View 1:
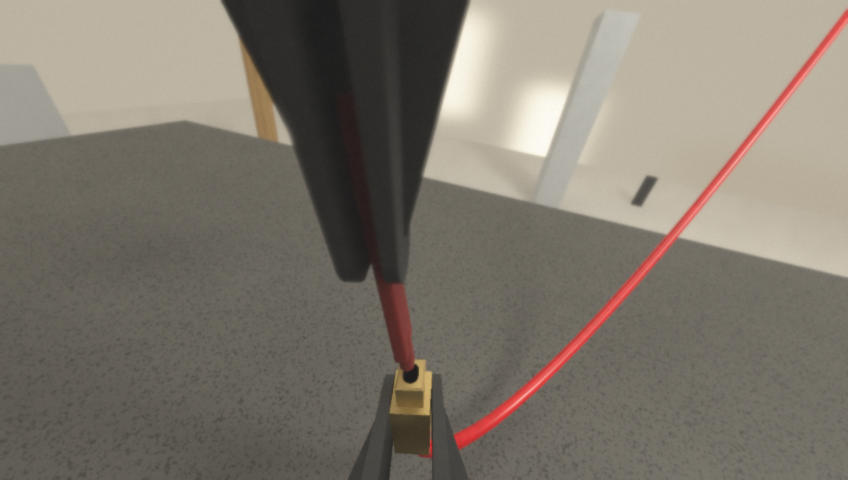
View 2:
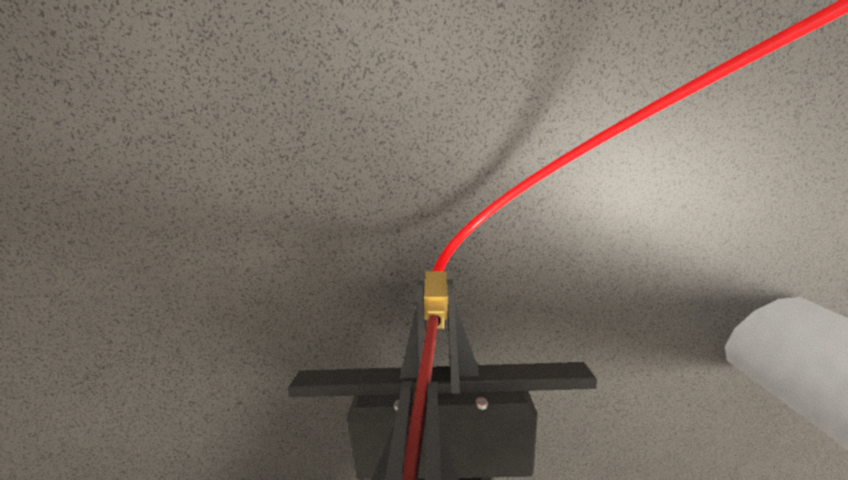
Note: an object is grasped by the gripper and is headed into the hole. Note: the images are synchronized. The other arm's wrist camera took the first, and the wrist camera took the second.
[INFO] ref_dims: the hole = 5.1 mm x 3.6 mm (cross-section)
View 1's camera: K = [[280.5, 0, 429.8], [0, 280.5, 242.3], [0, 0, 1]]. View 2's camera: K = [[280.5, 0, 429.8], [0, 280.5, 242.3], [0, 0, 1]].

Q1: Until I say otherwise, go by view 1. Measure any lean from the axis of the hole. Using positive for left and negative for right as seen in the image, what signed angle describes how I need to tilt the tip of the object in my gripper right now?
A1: 5°
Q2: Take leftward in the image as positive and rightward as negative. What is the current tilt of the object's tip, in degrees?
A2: -5°
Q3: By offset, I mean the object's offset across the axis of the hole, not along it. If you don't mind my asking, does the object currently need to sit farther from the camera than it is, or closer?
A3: closer
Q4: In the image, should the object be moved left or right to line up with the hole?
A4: Right
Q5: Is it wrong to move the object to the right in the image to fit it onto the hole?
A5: No
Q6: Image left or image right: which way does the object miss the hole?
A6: Image left
